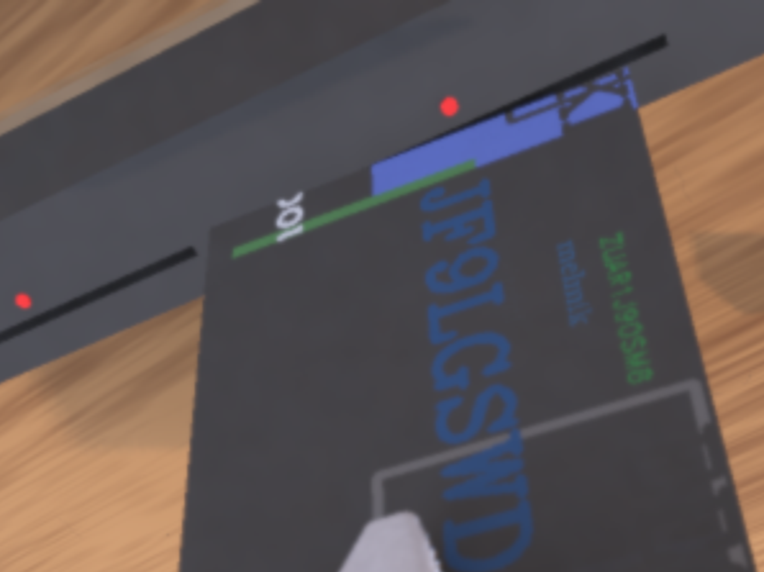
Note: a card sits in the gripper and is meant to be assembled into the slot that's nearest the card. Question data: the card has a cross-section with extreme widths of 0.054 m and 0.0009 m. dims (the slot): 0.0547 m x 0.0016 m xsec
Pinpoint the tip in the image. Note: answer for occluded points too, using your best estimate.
[407, 154]
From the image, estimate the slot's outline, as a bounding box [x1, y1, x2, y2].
[278, 35, 662, 217]
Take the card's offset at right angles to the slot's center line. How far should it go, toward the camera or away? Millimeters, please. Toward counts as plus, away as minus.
-2 mm
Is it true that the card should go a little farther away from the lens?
Yes
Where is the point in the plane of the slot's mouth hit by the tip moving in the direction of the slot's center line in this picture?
[408, 113]
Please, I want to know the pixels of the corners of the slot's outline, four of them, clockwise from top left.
[278, 206], [659, 35], [662, 48], [284, 217]
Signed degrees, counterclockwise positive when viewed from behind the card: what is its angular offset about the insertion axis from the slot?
-2
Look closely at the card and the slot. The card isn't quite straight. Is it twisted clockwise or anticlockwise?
clockwise
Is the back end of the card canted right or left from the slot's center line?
right
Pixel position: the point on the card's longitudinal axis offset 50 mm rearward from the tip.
[427, 478]
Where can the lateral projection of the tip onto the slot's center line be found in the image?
[462, 173]
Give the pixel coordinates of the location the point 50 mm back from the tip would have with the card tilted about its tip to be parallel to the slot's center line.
[398, 399]
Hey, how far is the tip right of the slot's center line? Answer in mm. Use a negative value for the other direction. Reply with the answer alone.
-7
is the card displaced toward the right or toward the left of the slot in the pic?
toward the left
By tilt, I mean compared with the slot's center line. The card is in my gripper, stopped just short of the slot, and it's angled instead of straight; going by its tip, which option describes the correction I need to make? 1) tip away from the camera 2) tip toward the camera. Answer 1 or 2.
1
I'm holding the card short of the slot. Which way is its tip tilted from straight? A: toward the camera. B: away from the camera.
A
